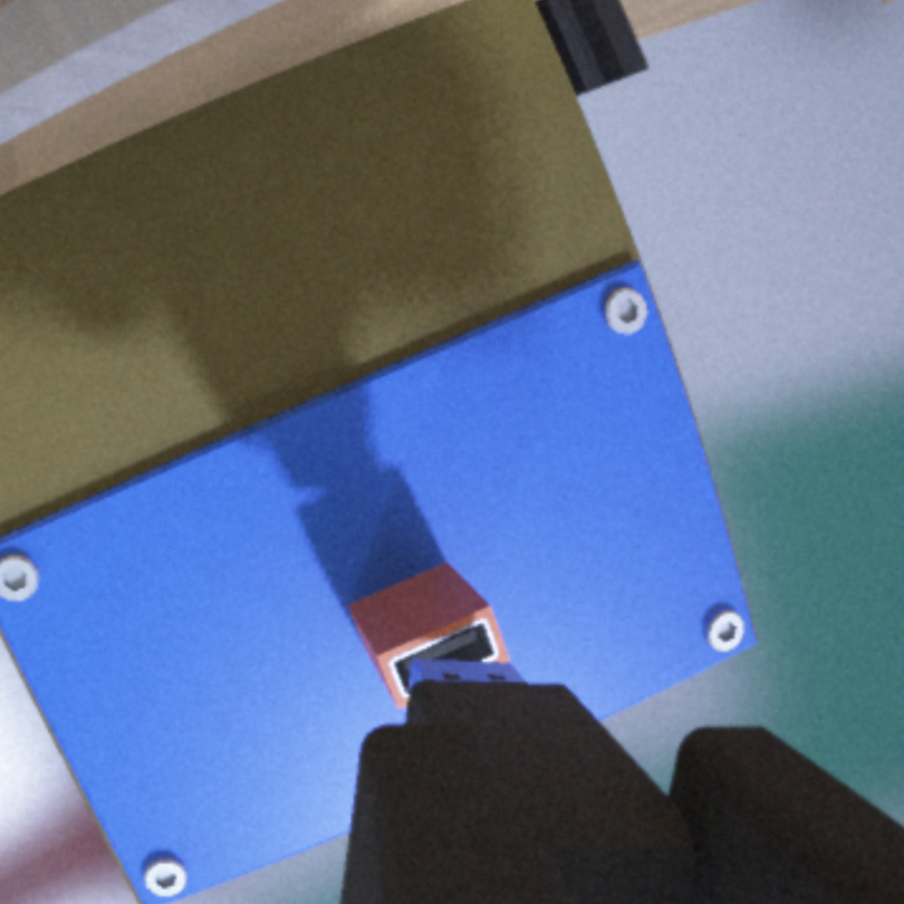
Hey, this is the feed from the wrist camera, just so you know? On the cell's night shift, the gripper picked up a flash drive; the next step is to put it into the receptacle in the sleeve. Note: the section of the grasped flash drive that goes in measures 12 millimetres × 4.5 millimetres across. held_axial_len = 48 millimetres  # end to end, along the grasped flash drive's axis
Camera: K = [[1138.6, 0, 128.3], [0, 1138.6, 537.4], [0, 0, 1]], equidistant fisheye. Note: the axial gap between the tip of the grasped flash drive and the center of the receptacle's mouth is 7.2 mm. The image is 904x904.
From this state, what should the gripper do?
Roll the flash drive 27 degrees counterclockwise, as seen from its tail end. Then guide it straight in.

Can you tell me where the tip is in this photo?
(459, 678)

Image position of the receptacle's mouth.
(444, 658)

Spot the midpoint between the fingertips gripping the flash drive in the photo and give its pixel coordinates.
(565, 833)

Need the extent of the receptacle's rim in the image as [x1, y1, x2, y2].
[392, 621, 495, 695]

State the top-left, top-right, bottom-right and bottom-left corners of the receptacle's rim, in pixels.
(392, 662), (483, 621), (495, 654), (405, 695)

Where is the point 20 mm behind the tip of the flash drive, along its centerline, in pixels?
(506, 747)

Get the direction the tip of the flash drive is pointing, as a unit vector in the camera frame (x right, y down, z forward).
[0.03, -0.22, 0.97]

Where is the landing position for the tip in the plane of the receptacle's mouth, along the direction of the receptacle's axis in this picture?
(444, 658)
